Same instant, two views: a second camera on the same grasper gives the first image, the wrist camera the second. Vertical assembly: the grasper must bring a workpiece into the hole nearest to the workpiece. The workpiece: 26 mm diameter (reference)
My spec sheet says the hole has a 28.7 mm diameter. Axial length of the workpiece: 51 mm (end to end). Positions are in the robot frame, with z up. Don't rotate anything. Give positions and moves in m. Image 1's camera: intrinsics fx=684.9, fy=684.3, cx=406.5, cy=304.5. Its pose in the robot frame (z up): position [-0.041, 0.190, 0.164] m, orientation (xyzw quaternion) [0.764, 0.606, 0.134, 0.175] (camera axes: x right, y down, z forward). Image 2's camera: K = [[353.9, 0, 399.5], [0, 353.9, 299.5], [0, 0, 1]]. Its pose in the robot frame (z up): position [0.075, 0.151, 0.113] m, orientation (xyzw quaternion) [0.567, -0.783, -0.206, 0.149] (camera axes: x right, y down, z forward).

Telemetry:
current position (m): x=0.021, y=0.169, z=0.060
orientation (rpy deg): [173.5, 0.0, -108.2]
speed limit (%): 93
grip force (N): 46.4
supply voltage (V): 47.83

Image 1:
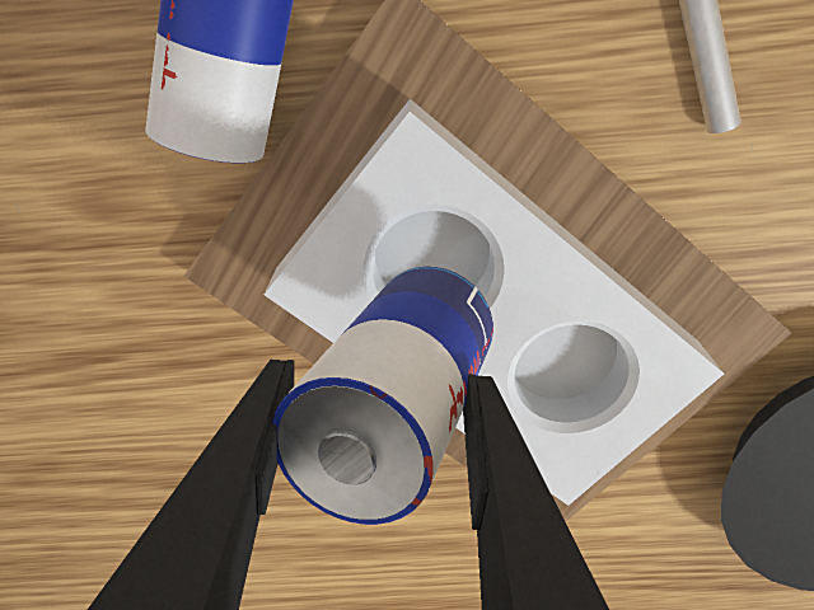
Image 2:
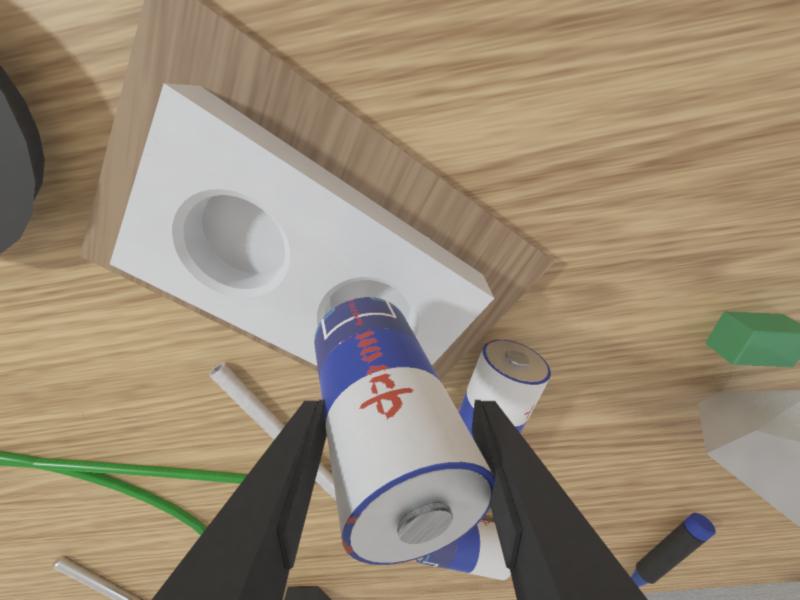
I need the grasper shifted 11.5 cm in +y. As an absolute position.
x=0.021, y=0.284, z=0.060

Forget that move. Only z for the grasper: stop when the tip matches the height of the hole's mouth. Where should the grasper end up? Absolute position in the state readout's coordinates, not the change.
x=0.021, y=0.169, z=0.045
